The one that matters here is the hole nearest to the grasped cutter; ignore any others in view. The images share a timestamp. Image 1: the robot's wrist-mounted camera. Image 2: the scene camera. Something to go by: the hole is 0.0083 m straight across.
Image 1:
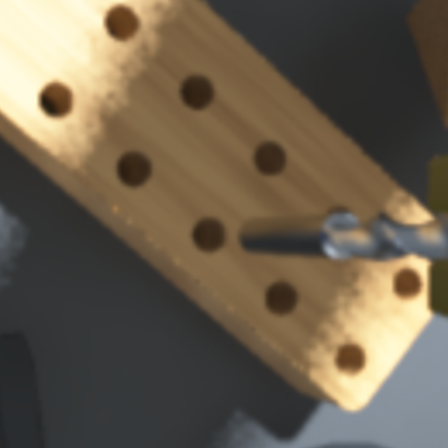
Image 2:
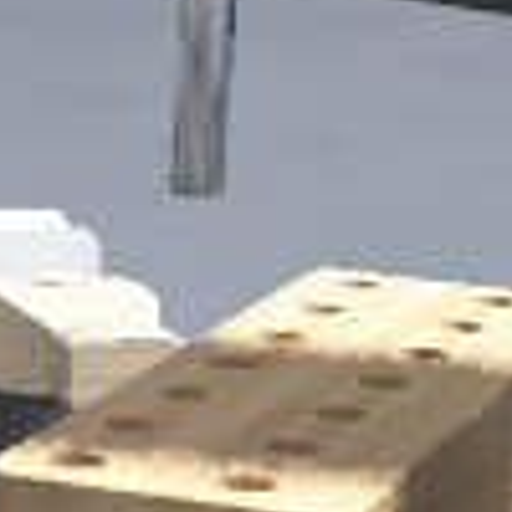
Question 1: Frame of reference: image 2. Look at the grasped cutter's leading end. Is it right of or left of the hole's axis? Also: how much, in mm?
left, 0.2 mm
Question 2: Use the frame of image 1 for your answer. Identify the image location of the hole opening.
(209, 235)
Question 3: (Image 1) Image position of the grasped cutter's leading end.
(254, 236)
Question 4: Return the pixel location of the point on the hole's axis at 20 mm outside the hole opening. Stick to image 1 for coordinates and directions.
(240, 235)
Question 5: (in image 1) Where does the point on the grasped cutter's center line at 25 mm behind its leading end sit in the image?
(306, 236)
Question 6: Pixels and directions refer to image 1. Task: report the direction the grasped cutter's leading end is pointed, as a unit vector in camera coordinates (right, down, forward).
[-0.23, -0.02, 0.97]
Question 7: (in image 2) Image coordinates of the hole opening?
(184, 392)
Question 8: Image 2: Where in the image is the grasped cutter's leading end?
(196, 193)
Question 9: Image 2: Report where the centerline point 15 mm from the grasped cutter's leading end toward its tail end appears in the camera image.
(203, 86)
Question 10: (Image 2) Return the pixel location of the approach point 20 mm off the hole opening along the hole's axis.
(193, 253)
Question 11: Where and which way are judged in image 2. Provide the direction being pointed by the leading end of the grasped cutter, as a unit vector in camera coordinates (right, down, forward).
[-0.05, 0.97, 0.24]
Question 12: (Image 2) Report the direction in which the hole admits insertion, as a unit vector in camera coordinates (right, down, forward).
[-0.05, 0.97, 0.24]
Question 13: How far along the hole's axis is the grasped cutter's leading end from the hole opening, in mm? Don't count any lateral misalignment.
28.5 mm
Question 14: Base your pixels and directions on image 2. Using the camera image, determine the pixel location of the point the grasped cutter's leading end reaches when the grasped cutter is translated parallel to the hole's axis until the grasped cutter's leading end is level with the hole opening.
(183, 392)
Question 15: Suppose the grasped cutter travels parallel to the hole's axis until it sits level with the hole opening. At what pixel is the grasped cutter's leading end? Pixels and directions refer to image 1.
(209, 235)
